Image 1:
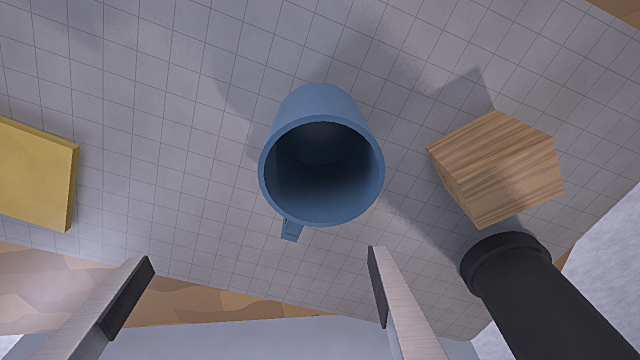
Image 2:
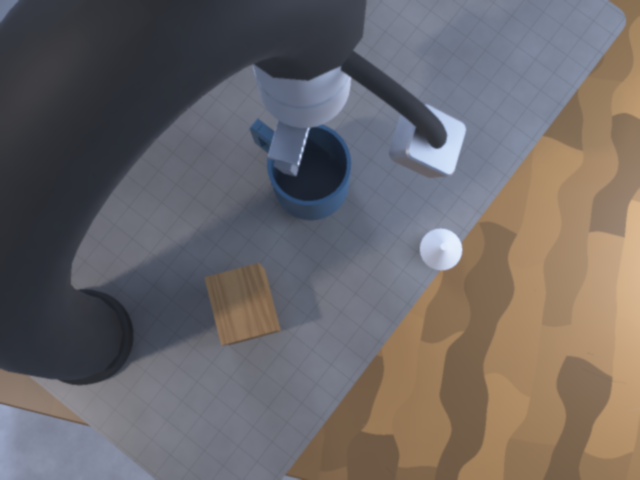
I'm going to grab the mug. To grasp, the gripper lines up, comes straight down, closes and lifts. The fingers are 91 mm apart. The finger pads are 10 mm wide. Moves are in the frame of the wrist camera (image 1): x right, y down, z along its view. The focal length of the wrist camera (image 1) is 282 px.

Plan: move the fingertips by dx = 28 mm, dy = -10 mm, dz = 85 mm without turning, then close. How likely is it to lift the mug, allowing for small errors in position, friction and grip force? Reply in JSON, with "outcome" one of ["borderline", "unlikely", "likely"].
{"outcome": "likely"}

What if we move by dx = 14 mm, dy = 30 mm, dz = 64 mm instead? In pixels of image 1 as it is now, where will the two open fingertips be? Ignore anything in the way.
[233, 280] and [372, 274]

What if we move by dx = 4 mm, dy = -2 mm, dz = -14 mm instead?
[140, 270] and [385, 259]

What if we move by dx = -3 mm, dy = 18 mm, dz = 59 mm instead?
[203, 265] and [347, 258]

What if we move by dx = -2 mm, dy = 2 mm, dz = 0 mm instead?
[147, 268] and [363, 258]

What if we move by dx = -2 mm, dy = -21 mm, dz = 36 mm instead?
[188, 206] and [353, 199]
